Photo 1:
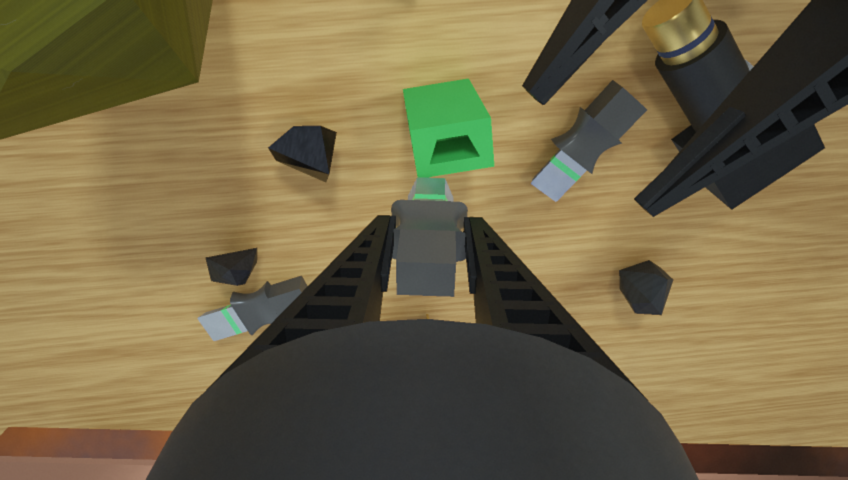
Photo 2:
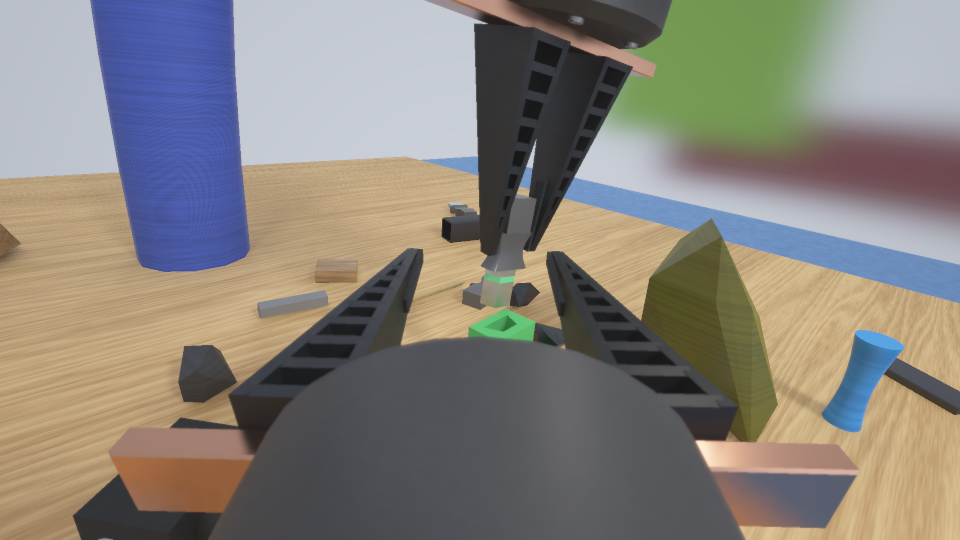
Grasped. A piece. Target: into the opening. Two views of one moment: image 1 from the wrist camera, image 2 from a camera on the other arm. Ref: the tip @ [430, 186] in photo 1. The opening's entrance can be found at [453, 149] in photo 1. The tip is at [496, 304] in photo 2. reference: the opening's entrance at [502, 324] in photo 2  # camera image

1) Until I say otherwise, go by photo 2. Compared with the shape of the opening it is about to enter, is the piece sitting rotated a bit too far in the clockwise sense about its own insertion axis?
Yes
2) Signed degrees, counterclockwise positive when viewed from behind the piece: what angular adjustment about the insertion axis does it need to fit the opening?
+9
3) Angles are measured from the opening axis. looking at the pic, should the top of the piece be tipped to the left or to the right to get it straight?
left
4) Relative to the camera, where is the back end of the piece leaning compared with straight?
Away from the camera
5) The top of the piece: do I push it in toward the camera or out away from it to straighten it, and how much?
In toward the camera, 6 degrees
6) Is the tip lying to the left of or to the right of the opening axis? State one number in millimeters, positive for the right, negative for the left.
-3.6
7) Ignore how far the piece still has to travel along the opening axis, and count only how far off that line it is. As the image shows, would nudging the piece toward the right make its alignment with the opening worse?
No
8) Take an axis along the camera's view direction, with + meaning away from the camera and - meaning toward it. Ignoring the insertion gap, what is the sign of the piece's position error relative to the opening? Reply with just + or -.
+
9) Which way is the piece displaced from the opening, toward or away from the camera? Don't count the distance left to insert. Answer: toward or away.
away
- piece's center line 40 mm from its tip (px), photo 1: [426, 257]
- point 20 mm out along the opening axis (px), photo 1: [462, 175]
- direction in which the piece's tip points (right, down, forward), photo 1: [0.04, -0.54, 0.84]
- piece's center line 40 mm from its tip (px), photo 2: [512, 218]
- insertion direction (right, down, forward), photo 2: [-0.08, 0.92, 0.37]
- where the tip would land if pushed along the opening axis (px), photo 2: [496, 309]
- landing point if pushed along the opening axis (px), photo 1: [430, 183]
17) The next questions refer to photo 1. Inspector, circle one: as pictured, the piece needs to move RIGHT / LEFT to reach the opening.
Right
